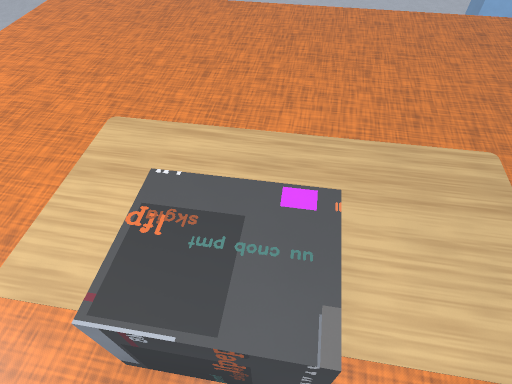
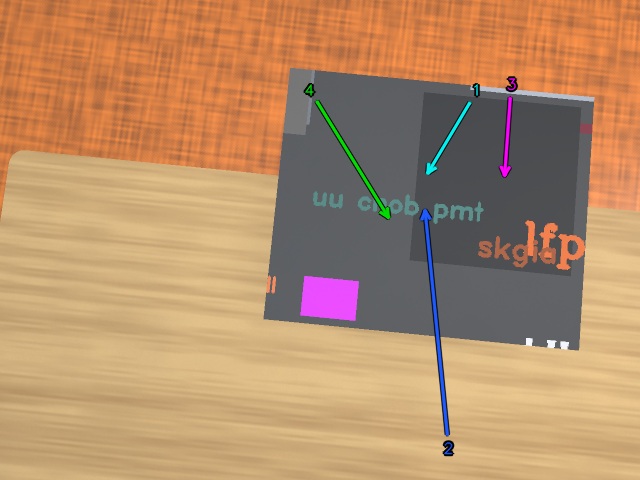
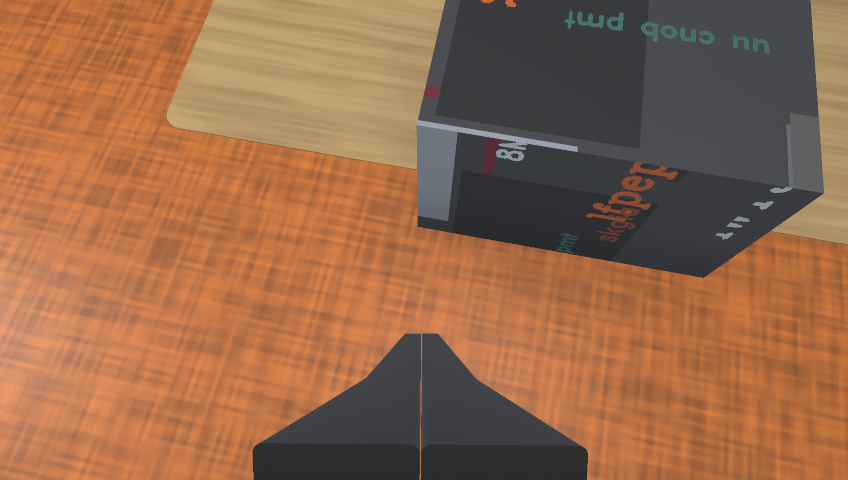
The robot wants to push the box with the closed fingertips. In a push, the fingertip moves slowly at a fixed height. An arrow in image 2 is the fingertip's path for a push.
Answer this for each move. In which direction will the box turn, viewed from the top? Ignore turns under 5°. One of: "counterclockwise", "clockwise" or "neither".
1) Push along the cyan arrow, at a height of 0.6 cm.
neither
